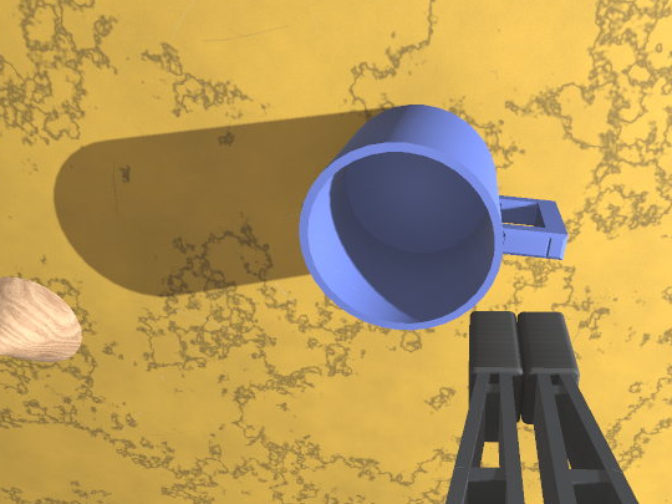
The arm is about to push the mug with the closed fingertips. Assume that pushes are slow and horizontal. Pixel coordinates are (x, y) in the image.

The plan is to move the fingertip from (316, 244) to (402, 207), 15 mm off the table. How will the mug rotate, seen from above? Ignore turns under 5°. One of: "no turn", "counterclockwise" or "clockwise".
no turn
